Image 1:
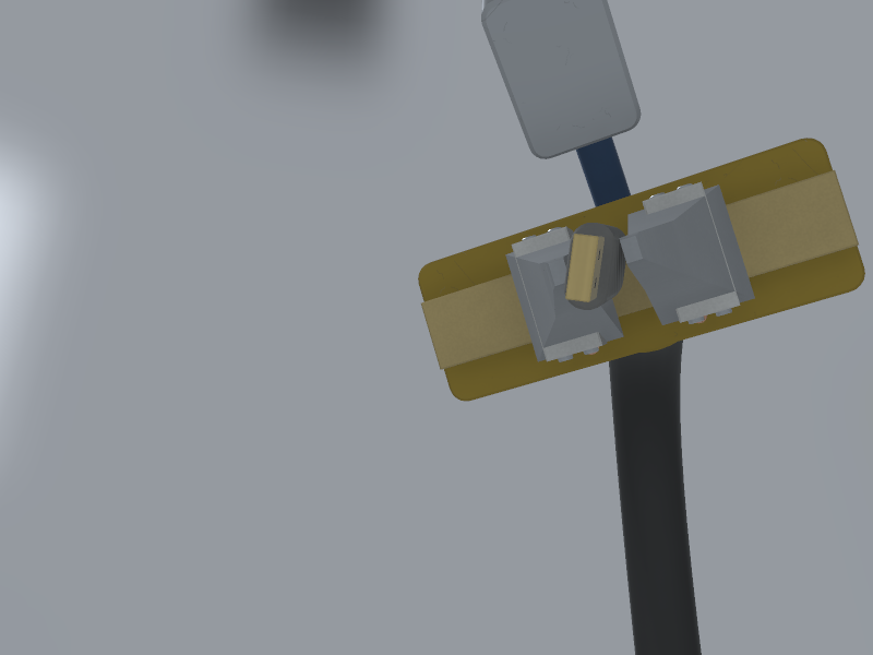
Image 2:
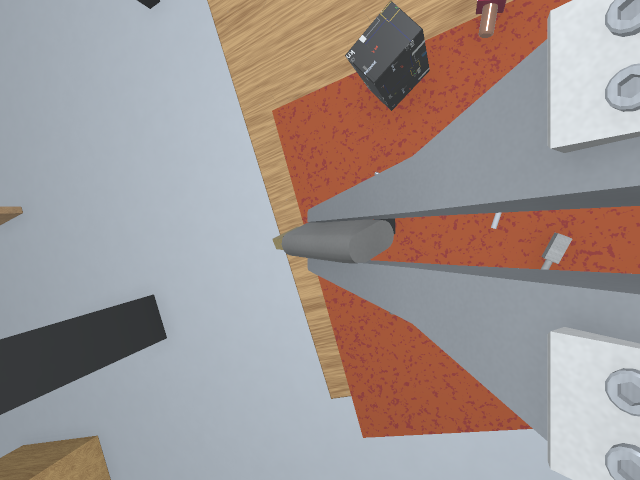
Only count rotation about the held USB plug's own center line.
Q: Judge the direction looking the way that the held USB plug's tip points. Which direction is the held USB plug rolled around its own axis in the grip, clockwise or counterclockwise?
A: Counterclockwise
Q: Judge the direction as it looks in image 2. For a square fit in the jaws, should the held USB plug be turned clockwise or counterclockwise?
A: Clockwise
